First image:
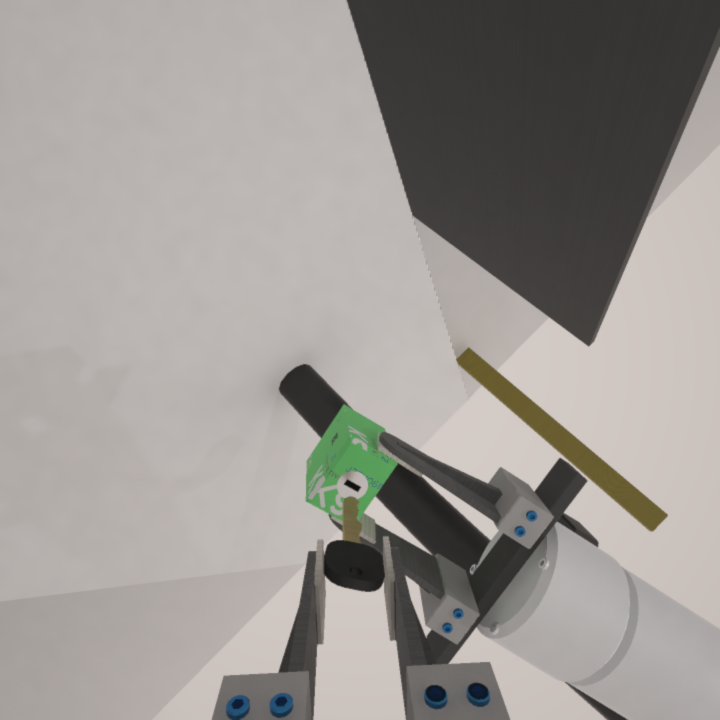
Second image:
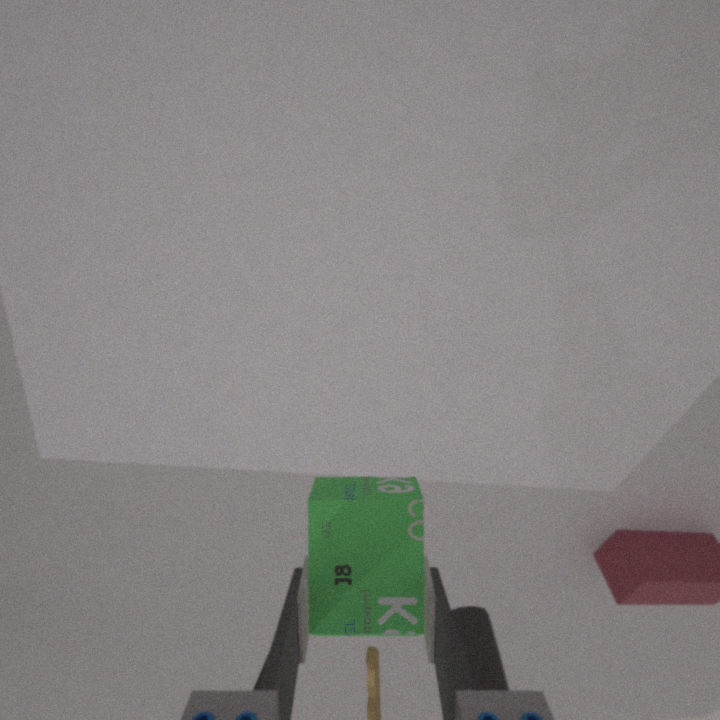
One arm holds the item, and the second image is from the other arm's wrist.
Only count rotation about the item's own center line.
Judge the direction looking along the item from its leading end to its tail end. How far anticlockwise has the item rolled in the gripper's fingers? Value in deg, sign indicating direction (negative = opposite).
+16
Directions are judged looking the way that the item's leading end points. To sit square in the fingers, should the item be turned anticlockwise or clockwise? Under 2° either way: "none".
anticlockwise
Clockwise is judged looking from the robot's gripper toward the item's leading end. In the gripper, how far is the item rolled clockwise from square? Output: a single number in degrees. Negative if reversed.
+16
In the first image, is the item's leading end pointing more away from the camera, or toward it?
away
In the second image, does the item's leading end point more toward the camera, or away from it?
toward
